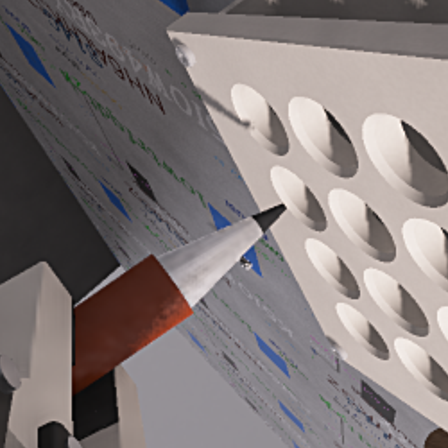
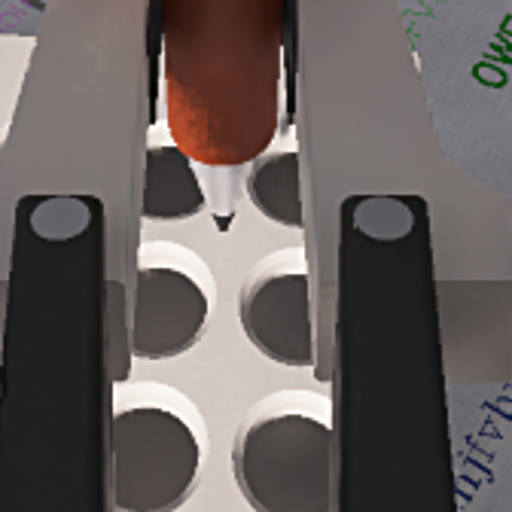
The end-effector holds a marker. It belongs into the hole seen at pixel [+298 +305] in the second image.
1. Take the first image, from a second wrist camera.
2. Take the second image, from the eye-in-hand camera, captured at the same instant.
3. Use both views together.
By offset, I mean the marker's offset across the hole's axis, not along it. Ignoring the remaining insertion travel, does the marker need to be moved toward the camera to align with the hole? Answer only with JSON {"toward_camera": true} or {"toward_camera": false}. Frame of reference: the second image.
{"toward_camera": true}
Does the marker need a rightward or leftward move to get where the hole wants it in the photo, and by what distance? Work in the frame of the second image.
Rightward, 11 mm
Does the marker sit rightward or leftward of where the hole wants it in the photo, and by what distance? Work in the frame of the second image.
Leftward, 11 mm
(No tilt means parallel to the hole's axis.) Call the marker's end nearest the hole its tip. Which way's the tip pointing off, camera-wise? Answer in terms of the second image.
Toward the camera.
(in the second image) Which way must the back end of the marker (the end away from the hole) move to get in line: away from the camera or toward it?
Toward it
